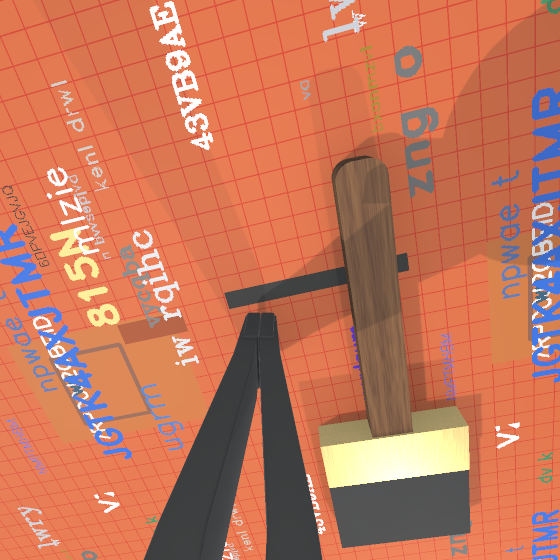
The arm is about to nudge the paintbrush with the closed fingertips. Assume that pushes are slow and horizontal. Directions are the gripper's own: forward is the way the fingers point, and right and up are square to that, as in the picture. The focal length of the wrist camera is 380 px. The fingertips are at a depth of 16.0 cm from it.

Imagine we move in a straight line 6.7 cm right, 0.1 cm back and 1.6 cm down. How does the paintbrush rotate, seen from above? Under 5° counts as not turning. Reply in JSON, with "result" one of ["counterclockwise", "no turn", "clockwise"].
{"result": "clockwise"}

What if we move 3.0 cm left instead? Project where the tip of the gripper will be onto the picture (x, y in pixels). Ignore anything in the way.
[190, 337]
